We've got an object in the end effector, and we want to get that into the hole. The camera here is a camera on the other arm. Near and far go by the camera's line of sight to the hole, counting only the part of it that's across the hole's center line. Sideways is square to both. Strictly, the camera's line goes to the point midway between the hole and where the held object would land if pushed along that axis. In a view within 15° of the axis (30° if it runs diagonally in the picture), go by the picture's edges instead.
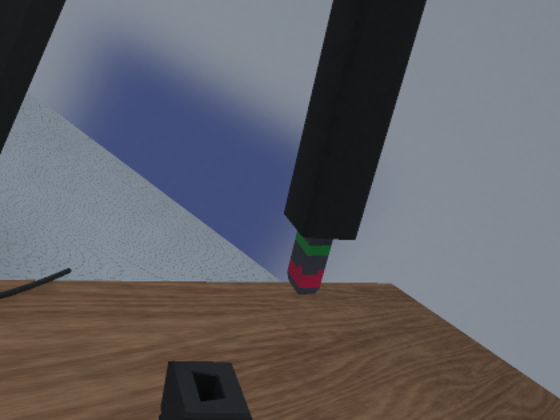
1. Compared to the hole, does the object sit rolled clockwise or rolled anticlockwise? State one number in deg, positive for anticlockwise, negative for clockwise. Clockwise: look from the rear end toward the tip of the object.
-3
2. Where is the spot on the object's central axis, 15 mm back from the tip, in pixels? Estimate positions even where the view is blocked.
x=343, y=127
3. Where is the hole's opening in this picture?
x=208, y=386
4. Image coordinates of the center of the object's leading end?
x=301, y=287
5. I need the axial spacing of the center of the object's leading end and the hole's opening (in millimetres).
11.8 mm
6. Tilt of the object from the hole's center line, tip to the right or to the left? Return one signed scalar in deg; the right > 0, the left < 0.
+1
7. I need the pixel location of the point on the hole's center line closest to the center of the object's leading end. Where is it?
x=229, y=291
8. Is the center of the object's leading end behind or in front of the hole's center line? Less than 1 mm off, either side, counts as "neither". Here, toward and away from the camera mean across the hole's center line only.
behind
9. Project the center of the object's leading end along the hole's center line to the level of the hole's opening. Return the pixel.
x=273, y=381
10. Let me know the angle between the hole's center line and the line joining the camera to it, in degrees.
53 degrees
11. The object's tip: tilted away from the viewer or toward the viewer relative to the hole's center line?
toward
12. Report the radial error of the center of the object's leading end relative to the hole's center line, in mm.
7.4 mm
